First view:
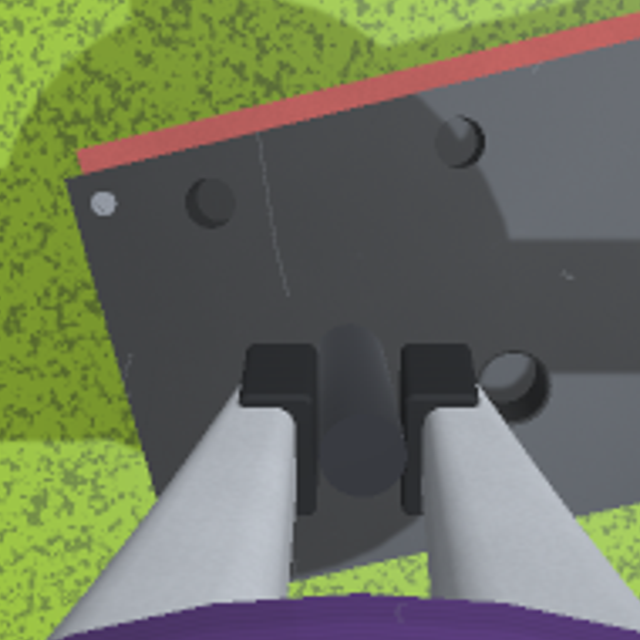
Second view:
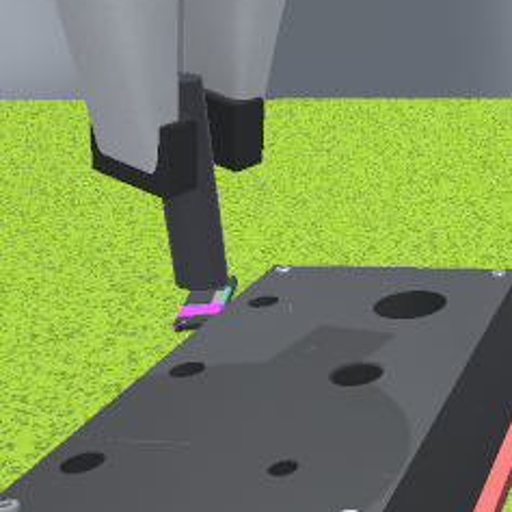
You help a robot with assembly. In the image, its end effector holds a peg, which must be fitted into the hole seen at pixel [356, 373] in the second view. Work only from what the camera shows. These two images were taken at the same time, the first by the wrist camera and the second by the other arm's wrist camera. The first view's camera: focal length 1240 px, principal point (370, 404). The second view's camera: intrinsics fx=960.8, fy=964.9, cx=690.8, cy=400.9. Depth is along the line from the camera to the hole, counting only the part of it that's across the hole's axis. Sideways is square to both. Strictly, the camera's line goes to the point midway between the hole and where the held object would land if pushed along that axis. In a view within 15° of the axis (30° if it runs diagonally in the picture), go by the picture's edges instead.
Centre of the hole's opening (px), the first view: (513, 388)
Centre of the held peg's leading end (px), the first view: (349, 357)
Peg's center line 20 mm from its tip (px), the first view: (355, 399)
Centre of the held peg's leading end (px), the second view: (202, 281)
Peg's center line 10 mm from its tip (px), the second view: (195, 235)
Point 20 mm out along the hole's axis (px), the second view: (342, 298)
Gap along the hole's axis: 0.0338 m
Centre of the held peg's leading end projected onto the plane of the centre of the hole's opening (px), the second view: (239, 422)
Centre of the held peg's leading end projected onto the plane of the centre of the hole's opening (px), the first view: (350, 321)
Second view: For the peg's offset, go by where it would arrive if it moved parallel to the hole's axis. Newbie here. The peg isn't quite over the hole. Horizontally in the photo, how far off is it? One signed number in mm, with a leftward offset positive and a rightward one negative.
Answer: +27.6 mm
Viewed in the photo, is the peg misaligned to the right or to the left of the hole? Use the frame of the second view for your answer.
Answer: Left
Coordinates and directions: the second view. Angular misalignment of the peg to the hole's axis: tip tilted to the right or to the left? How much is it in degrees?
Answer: 6 degrees left
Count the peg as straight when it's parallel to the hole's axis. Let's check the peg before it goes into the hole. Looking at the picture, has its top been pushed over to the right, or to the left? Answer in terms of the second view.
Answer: Right
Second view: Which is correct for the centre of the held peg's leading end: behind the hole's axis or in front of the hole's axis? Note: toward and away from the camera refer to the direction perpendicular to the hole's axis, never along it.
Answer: In front
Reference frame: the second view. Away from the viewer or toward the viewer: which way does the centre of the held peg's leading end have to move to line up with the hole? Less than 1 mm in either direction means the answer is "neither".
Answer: Away
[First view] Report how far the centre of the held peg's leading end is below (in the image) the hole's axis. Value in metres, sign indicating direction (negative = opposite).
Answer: -0.0118
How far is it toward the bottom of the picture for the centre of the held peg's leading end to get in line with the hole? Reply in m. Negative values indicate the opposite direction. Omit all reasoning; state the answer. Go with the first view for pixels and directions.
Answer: 0.0118
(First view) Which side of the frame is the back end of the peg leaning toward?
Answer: Right
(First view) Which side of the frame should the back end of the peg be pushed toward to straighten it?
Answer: Left
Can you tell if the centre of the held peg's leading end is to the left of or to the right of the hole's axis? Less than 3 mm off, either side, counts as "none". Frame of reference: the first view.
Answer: Left
